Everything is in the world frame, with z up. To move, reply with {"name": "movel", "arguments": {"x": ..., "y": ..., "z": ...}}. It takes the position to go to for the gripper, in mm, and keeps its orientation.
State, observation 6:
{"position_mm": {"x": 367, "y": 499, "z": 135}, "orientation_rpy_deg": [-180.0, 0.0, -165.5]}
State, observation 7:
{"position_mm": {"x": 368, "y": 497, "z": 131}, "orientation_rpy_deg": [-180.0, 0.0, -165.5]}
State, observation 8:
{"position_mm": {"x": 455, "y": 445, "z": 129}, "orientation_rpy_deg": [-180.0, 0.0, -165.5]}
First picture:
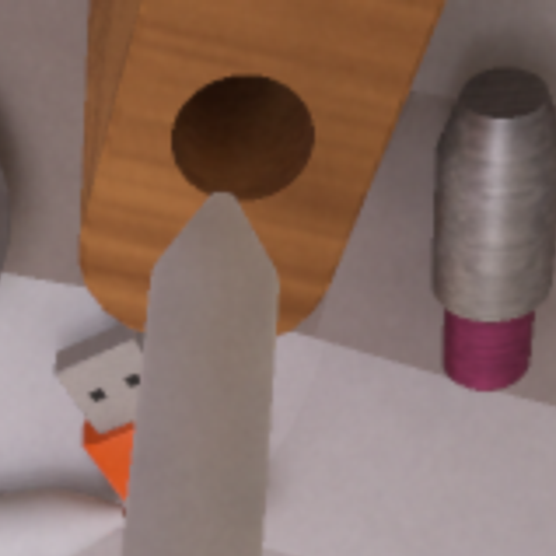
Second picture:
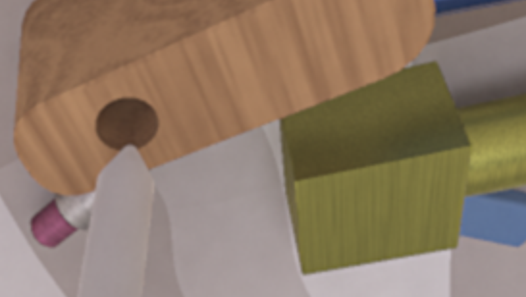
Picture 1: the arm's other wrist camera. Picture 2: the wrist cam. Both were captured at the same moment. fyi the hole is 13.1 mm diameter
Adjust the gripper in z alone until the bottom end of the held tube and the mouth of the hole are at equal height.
{"name": "movel", "arguments": {"x": 455, "y": 445, "z": 117}}
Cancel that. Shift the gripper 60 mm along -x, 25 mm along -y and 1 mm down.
{"name": "movel", "arguments": {"x": 395, "y": 420, "z": 128}}
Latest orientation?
[-180.0, 0.0, -165.5]
